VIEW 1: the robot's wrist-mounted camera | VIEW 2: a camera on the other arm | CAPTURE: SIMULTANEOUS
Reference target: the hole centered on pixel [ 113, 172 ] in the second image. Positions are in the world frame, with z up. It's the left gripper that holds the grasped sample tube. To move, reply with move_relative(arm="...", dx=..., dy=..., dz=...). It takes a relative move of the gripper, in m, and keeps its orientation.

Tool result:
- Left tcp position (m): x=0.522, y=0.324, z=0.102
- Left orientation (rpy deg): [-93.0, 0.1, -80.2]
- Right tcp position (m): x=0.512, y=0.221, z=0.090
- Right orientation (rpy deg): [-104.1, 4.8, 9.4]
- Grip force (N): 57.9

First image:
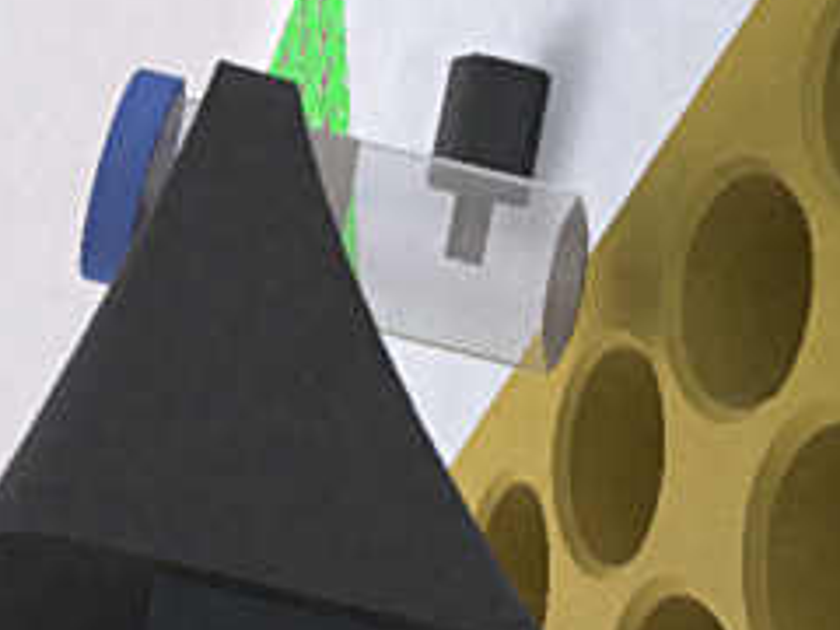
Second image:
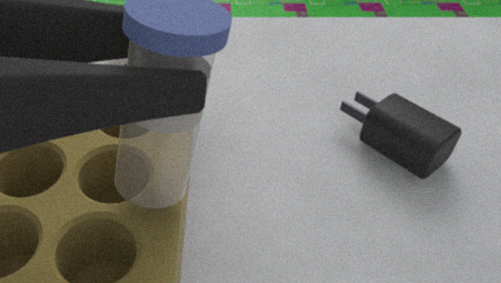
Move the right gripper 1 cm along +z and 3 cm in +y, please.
move_relative(arm="right", dx=0.000, dy=0.030, dz=0.010)
